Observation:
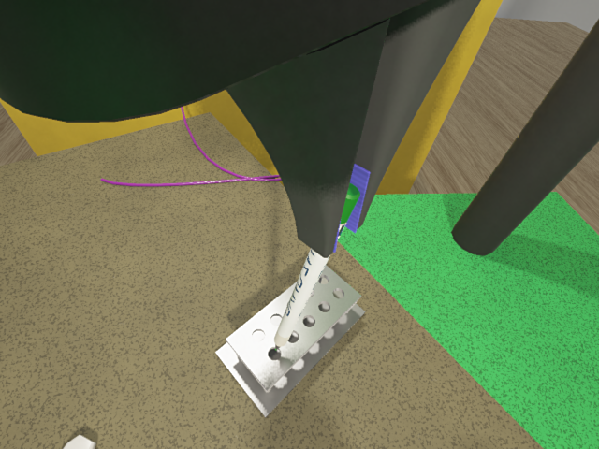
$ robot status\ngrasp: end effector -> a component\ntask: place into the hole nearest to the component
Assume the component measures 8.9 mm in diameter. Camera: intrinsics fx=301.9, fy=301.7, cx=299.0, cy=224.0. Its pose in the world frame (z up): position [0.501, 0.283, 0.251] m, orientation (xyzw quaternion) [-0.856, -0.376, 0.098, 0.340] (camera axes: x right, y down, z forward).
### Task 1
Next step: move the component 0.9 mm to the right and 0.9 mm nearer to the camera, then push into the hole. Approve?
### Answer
Not yet. That move goes the wrong way. Tilt the component's back end 8° to the left and 3° nearer to the camera, pivoting on its leading end. Shift the component 0.9 mm to the left and 0.9 mm nearer to the camera. Then push it straight in.
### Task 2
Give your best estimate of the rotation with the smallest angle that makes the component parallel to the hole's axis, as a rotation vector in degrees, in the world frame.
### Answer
[8, -4, 0]
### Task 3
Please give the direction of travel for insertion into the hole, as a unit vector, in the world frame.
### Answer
[0.00, 0.00, -1.00]
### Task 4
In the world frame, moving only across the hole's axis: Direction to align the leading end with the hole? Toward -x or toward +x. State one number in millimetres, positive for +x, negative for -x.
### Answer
0.0
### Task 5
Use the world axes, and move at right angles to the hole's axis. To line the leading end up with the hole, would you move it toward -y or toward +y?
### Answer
-y
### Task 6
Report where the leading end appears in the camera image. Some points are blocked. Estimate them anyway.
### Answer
(275, 349)
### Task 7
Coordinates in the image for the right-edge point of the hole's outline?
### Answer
(281, 353)
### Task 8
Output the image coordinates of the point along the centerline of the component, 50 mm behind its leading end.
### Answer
(291, 315)
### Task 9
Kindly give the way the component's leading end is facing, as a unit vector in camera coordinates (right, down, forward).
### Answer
[-0.23, 0.68, 0.70]
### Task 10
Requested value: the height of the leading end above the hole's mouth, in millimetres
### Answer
5.2 mm
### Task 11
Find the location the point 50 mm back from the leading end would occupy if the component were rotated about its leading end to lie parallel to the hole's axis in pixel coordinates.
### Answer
(278, 318)
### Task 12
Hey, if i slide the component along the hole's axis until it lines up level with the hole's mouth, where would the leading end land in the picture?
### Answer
(275, 352)
